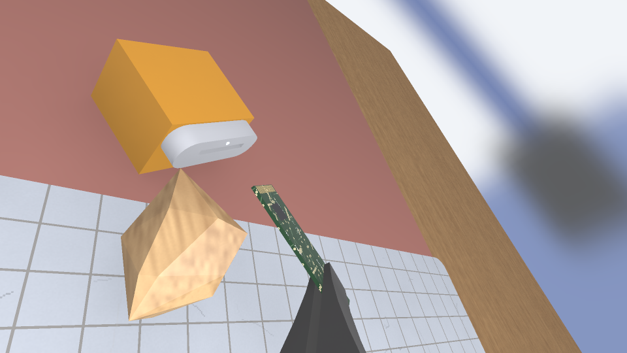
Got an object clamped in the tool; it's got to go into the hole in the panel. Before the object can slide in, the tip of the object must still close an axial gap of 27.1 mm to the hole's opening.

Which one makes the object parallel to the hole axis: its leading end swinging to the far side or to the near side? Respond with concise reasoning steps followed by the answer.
If it were straight, the object would be seen about 77° from end-on
It's seen about 82° from end-on
Its rear end leans 82 - 77 = 5° to the far side, so its leading end points to the near side
Final answer: Far side
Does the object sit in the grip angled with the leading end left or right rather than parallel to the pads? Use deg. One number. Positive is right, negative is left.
-8
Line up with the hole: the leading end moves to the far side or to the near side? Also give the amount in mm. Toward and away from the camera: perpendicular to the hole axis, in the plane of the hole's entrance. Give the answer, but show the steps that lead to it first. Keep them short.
Leading end at (261, 185), hole at (222, 148)
Gap along the axis ≈ 27.1 mm
Pushed straight in, it lands at (228, 136)
Its miss has a component of 7.0 px to the near side
Scale that way ≈ 0.83 px/mm
Offset = 7.0 / 0.83 = 8.4 mm
Final answer: Far side, 8.4 mm
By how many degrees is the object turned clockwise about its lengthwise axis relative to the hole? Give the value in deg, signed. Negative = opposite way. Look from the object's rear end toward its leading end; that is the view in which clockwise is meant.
25
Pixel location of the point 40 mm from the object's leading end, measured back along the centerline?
(314, 263)
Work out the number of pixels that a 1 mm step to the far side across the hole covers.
0.8
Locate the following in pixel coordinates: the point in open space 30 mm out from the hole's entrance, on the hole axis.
(257, 201)
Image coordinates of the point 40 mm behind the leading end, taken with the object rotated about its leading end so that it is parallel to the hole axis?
(314, 263)
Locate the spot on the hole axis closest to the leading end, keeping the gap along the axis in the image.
(254, 196)
